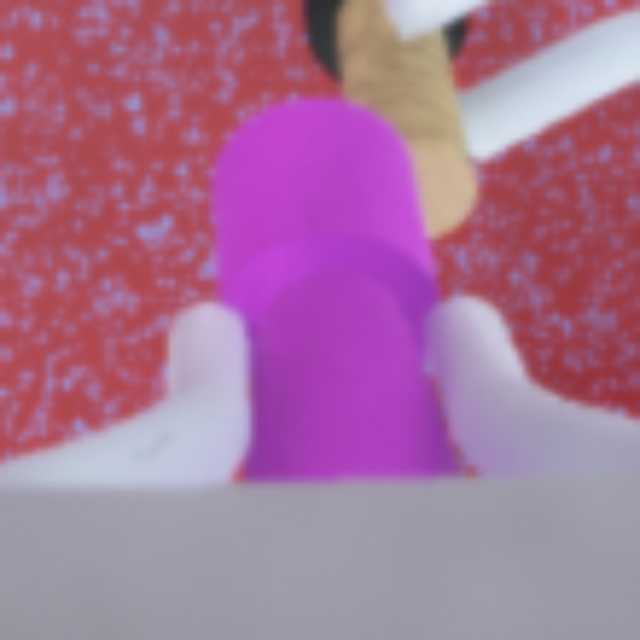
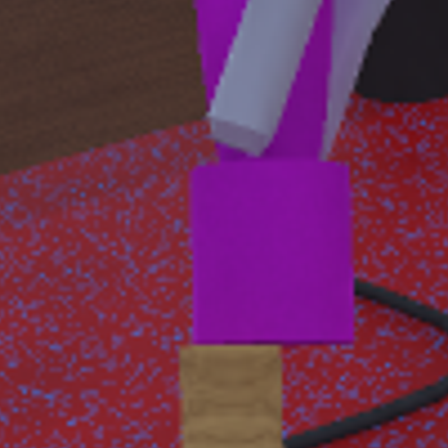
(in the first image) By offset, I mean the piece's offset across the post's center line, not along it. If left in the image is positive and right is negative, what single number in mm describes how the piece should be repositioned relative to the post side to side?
-8 mm
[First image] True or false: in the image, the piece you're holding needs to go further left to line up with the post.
False
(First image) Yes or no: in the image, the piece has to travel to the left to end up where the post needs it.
No
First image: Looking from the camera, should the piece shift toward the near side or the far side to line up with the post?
Far side
